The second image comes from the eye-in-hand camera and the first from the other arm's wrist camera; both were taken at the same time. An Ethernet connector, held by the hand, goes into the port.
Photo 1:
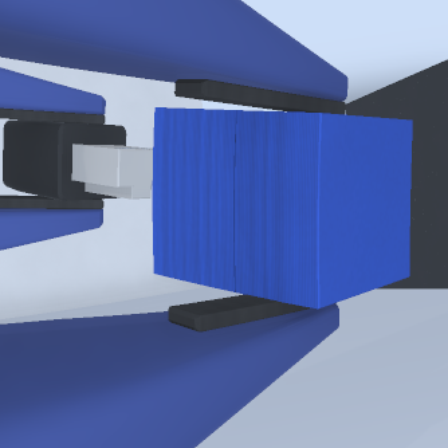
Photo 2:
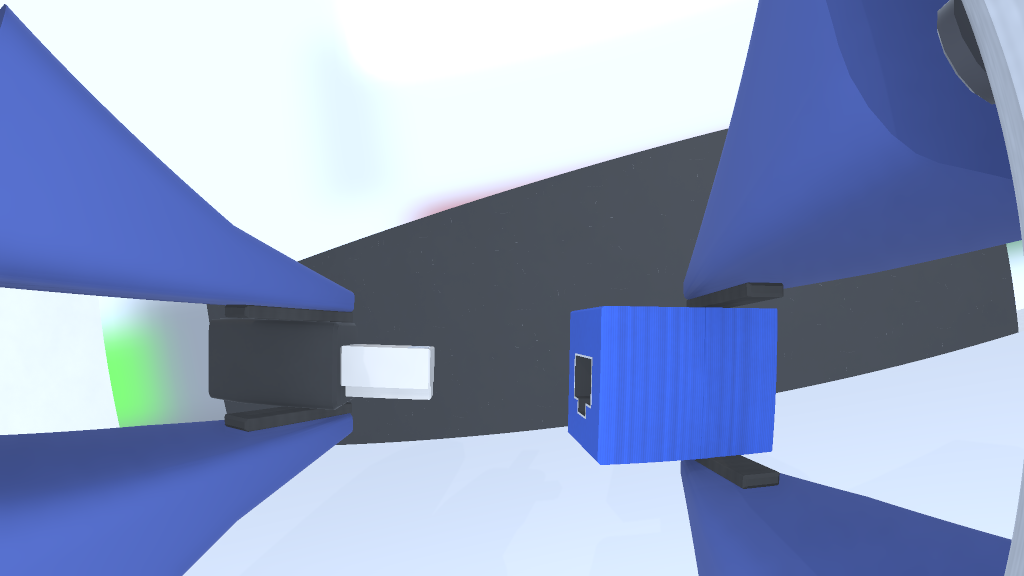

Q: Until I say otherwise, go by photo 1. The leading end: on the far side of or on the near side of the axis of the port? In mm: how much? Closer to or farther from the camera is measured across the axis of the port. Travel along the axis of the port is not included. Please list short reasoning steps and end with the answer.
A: Photo 1: leading end at (142, 167), port at (206, 187)
Photo 2: leading end at (432, 366), port at (582, 379)
Let g be the gap along the axis, d the offset away from photo 1's camera, and s the offset downward in photo 1
s ≈ -2.0 mm
In photo 1 it looks 12.4 mm out along the axis: 0.72 g - 0.69 d - 0.01 s = 12.4
In photo 2 it looks 25.8 mm out along the axis: 0.98 g + 0.22 d = 25.8
Solving: g = 24.6 mm, d = 7.7 mm
So: Far side, 7.7 mm
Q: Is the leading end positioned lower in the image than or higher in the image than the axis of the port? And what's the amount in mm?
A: Higher, 2.0 mm
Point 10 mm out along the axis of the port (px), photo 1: (163, 182)
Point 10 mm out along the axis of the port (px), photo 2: (521, 378)
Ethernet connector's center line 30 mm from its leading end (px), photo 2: (269, 359)
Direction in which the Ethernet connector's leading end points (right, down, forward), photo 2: [1.00, 0.03, 0.08]
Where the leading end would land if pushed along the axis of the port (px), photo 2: (572, 368)
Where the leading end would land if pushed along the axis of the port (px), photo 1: (241, 178)
